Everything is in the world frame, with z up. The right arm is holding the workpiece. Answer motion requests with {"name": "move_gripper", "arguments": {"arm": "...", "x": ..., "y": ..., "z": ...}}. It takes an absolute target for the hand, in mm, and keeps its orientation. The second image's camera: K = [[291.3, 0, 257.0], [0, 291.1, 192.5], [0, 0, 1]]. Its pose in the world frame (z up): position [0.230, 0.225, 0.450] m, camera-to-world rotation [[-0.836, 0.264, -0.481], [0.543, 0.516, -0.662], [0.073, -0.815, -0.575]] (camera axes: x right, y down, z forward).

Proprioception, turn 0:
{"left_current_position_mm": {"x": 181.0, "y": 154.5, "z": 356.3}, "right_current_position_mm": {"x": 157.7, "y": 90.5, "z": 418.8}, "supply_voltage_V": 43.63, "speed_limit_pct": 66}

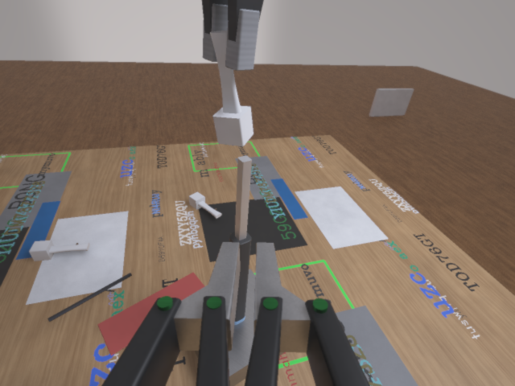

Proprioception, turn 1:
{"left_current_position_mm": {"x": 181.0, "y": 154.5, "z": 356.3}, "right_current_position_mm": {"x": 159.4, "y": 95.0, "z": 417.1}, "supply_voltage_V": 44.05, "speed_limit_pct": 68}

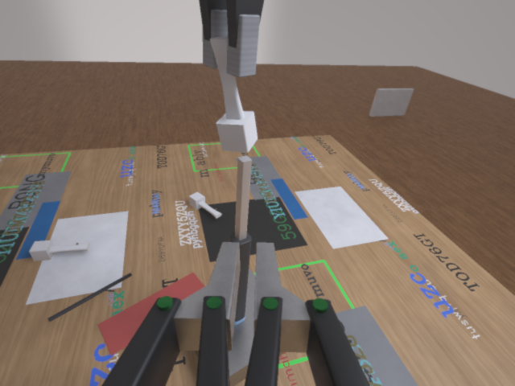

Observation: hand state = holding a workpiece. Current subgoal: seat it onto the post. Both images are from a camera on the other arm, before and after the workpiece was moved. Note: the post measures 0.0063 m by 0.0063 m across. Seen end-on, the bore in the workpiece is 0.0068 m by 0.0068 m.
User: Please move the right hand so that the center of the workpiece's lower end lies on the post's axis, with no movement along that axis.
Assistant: {"name": "move_gripper", "arguments": {"arm": "right", "x": 157.7, "y": 97.8, "z": 417.1}}
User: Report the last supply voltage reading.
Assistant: 44.05 V
